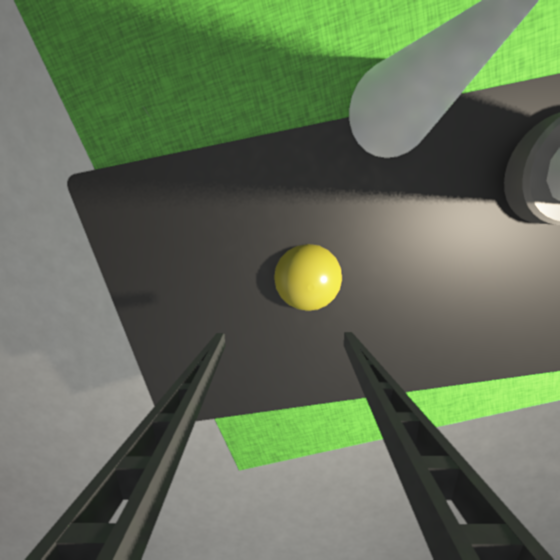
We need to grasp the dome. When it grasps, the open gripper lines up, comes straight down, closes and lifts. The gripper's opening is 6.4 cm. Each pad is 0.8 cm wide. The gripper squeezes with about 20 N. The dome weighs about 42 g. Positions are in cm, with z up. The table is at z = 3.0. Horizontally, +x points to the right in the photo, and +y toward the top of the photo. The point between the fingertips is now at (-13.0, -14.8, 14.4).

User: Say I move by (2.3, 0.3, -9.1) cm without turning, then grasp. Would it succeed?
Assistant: No
